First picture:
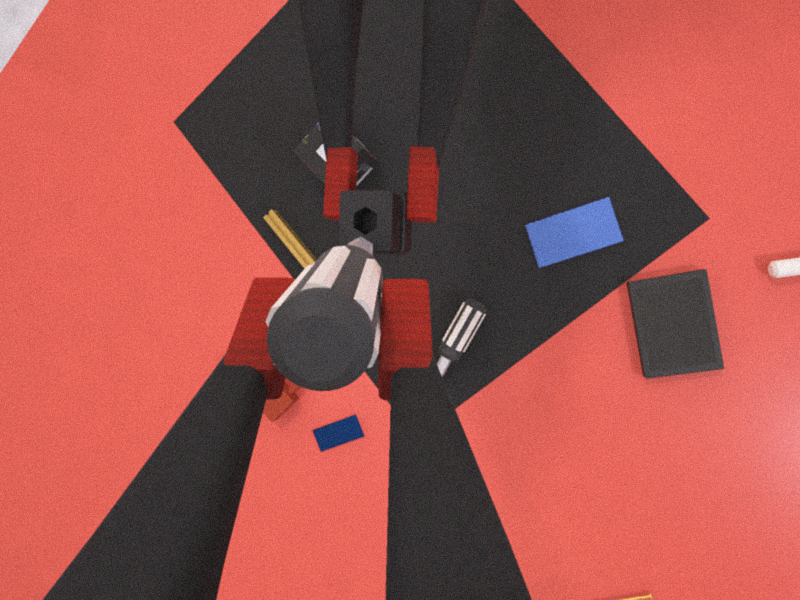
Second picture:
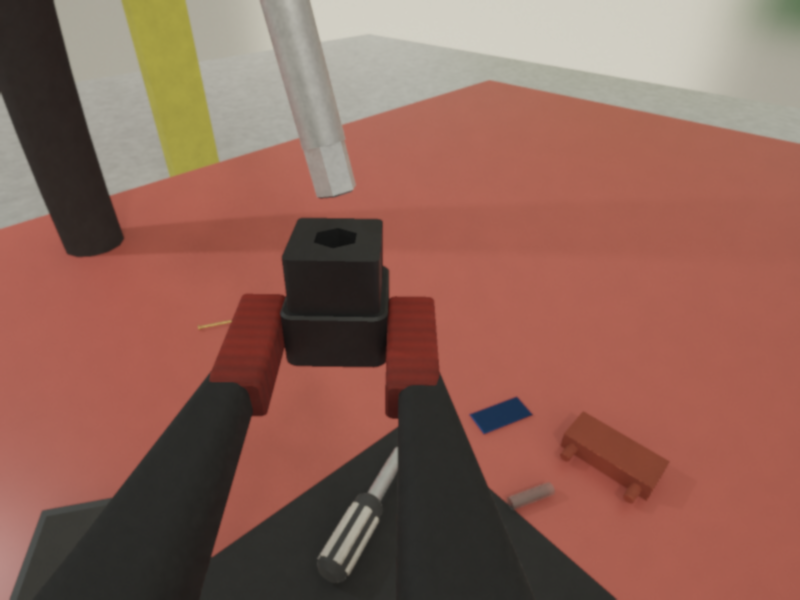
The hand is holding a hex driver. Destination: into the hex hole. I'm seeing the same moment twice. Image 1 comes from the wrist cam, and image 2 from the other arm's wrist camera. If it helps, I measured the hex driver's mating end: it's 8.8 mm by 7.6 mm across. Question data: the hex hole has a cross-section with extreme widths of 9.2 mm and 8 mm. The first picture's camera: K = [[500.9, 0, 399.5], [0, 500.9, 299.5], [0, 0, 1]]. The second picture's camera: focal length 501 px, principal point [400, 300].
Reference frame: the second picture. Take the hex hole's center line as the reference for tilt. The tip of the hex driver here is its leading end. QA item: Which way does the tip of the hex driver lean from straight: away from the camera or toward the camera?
The tip leans 11.0° toward the camera.

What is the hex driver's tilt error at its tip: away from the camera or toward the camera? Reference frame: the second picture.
The tip is off by 11.0° toward the camera.

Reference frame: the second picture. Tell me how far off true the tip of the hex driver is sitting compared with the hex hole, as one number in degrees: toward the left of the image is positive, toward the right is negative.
-12.3°

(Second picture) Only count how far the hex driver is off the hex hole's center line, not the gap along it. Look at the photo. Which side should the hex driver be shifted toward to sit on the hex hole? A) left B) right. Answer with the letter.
A

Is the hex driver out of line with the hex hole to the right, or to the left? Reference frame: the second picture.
right

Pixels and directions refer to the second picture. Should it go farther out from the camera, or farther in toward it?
Farther in toward the camera, 9 mm.
